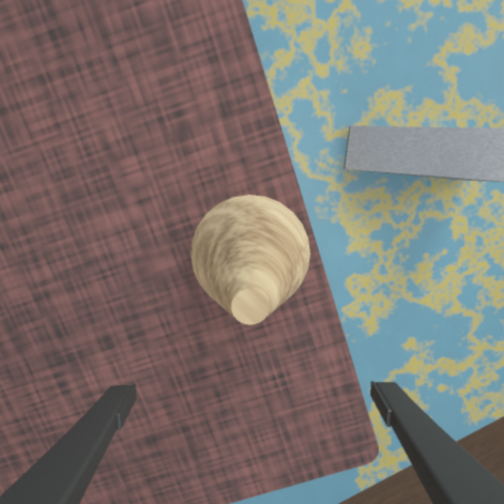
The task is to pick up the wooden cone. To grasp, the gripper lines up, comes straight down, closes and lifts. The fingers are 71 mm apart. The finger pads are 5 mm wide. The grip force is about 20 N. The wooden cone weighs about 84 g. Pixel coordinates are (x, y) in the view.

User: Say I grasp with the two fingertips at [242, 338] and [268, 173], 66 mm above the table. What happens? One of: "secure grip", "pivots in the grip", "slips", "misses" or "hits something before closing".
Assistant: secure grip
